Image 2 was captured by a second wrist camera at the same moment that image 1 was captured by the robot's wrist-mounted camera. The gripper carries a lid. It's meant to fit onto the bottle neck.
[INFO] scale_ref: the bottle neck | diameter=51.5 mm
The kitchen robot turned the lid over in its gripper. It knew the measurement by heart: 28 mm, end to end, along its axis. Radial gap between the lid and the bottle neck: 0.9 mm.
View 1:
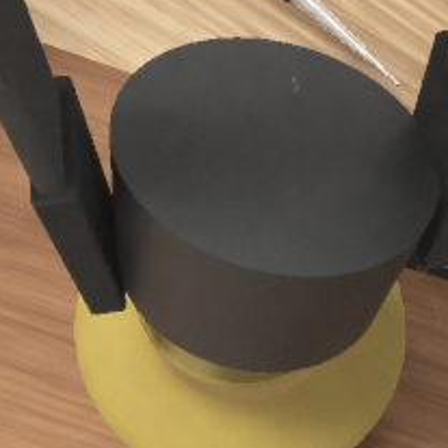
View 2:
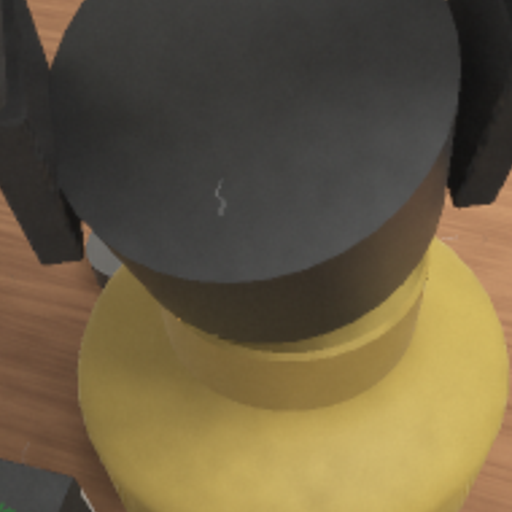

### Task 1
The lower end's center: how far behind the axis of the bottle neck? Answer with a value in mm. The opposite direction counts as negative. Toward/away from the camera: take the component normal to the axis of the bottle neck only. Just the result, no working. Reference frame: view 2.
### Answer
0.7
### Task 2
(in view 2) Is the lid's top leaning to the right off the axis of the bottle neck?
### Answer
no
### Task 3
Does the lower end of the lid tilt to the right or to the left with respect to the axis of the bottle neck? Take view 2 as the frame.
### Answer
right
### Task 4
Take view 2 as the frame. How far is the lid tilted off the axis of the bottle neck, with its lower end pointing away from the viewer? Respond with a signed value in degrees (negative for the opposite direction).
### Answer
18
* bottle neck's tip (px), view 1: (243, 278)
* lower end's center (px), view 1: (254, 257)
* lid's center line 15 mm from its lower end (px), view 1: (267, 203)
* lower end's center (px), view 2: (275, 183)
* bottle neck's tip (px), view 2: (289, 242)
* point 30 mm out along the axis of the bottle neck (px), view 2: (288, 104)
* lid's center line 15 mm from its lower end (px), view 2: (259, 135)
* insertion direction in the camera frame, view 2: [0.04, 0.51, 0.86]
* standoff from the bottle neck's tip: 13.6 mm
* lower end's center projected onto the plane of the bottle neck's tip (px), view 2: (277, 239)
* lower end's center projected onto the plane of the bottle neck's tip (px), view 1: (252, 281)
